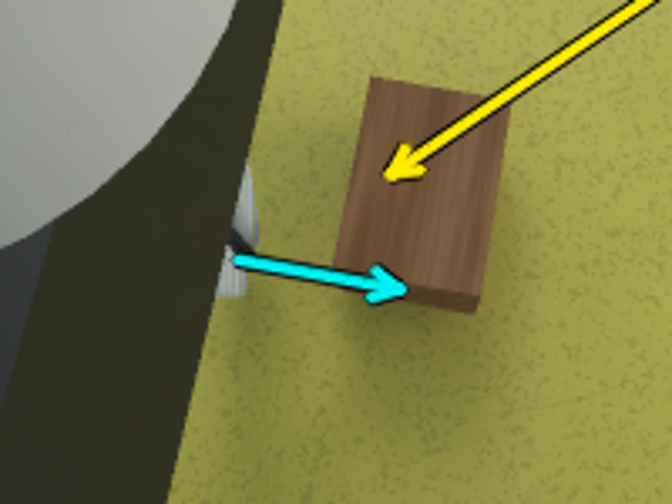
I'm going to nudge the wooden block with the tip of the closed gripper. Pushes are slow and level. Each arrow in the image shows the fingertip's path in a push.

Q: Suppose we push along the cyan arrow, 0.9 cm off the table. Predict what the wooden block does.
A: It slides, and turns counterclockwise by about 30° (seen from above).
